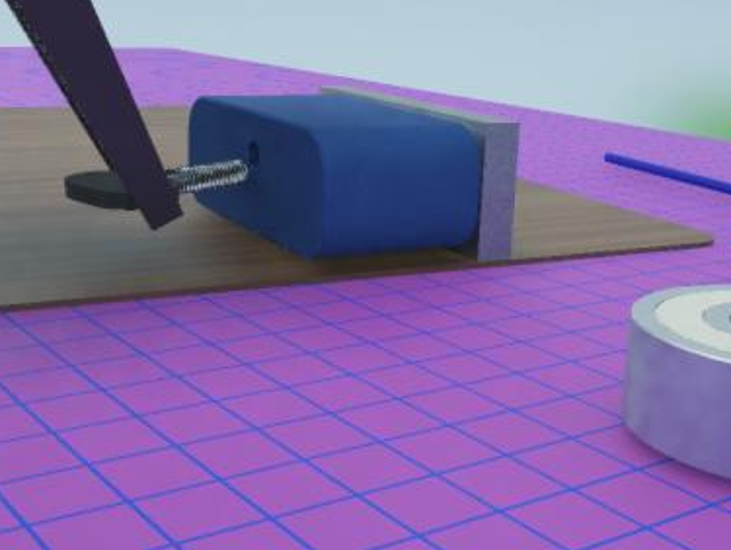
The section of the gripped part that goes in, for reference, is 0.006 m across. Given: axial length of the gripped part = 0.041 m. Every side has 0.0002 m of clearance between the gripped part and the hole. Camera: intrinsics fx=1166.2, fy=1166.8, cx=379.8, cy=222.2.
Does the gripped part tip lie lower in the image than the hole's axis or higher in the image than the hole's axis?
lower
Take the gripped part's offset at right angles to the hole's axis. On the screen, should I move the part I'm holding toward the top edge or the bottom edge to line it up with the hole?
top
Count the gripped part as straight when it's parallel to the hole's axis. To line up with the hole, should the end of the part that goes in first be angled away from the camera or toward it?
toward
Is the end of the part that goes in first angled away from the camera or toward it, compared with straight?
away
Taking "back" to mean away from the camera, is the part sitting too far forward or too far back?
too far back
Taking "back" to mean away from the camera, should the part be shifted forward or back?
forward
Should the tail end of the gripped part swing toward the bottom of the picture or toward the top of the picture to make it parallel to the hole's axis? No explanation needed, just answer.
up
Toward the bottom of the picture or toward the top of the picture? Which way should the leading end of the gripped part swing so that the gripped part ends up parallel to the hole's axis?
down
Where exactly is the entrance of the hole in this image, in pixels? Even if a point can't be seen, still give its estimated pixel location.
(253, 155)
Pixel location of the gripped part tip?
(240, 172)
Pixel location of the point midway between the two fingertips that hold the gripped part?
(153, 206)
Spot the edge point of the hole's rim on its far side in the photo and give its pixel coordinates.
(247, 155)
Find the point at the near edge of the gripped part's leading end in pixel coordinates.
(248, 171)
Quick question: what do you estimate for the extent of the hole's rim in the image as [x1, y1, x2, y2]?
[247, 141, 259, 169]
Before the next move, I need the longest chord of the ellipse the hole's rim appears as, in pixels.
29 px
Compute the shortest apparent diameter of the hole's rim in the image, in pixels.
12 px
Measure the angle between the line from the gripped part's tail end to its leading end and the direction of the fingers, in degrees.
67 degrees
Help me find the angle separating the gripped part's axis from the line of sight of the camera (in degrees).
51 degrees
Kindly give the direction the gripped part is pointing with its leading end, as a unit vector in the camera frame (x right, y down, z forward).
[0.69, -0.14, 0.71]
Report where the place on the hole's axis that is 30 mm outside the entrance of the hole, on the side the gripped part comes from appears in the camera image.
(122, 160)
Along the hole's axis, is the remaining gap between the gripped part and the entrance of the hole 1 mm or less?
yes
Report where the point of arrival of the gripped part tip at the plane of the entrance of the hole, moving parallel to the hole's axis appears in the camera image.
(243, 172)
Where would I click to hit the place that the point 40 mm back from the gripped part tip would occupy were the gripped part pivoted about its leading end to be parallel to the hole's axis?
(64, 179)
